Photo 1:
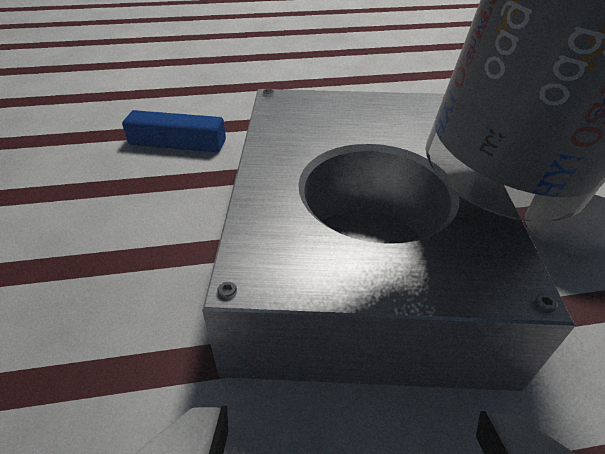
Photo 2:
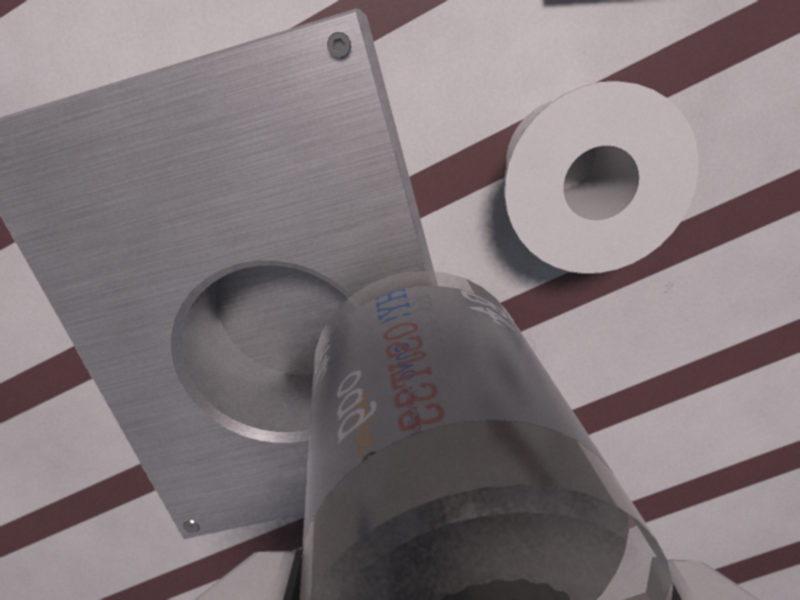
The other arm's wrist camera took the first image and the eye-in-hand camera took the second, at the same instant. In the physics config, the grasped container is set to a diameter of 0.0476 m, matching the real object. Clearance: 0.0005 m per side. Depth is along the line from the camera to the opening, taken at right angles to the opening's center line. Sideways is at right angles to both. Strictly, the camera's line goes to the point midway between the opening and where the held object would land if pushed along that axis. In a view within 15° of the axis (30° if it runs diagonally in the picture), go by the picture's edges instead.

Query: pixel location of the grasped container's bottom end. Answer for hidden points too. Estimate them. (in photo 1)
(501, 170)

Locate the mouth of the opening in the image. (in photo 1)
(377, 186)

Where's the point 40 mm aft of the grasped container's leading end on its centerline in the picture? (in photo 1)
(576, 36)

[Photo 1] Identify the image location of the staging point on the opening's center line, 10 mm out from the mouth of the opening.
(381, 161)

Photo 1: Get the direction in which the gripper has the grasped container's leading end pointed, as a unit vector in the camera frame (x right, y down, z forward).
[-0.11, 0.70, 0.70]

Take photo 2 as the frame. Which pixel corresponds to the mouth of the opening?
(275, 358)

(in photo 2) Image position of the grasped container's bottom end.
(417, 363)

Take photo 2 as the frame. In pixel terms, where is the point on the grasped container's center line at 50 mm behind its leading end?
(461, 527)

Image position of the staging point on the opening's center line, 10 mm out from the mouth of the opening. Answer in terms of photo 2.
(267, 379)

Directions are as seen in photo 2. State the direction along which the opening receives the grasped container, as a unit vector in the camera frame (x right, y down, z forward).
[0.00, -0.40, 0.91]

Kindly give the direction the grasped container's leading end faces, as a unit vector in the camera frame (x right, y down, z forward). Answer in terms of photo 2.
[-0.11, -0.40, 0.91]

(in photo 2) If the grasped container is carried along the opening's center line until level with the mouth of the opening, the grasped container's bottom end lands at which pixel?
(416, 340)

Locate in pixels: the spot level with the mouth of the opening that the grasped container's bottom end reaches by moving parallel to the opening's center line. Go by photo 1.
(489, 199)

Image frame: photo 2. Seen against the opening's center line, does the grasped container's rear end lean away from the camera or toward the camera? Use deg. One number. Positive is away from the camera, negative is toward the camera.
-1

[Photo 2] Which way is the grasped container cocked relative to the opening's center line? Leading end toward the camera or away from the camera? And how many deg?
away, 1 degree

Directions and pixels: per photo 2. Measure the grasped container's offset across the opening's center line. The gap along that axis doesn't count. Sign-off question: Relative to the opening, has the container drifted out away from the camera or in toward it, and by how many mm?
In toward the camera, 11.4 mm

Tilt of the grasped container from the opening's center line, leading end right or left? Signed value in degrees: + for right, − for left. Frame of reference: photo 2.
-6

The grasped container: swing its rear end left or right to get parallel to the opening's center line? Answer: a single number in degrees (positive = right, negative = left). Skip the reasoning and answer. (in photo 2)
-6
